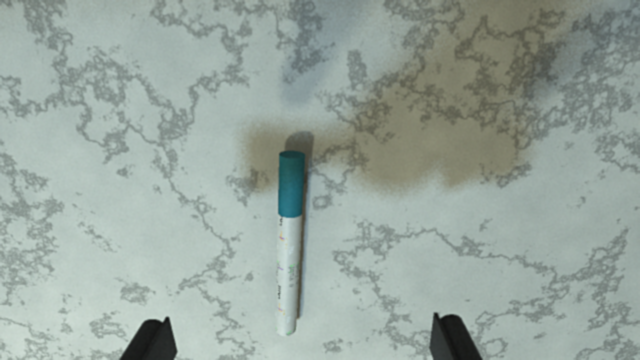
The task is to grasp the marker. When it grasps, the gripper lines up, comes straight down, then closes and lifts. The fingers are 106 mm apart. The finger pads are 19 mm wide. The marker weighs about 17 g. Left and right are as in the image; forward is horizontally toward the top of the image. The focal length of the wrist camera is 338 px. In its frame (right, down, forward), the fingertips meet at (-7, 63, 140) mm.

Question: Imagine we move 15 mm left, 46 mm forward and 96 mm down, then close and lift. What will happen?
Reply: It's held firmly, and lifts cleanly.
